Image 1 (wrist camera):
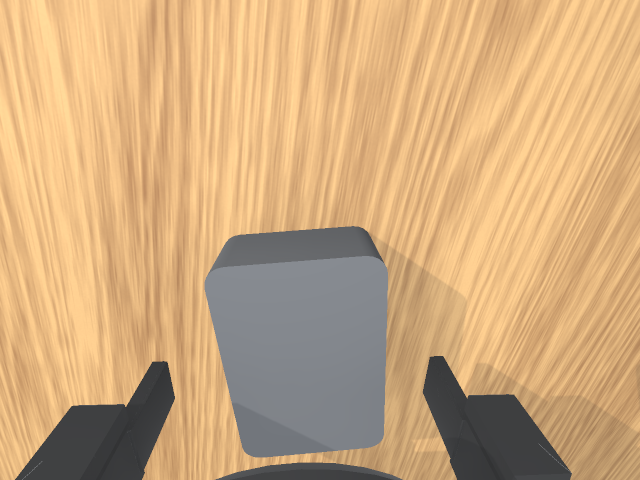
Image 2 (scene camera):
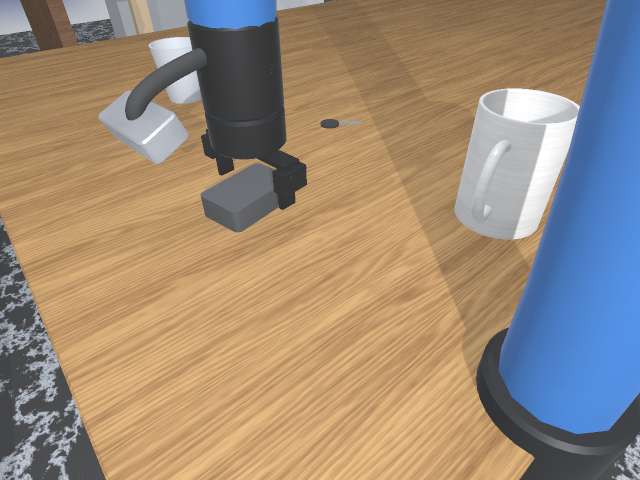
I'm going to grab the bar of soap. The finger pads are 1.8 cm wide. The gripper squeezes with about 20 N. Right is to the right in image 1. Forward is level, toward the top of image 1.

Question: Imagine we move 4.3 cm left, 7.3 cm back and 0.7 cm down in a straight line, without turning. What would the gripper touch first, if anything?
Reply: The bar of soap
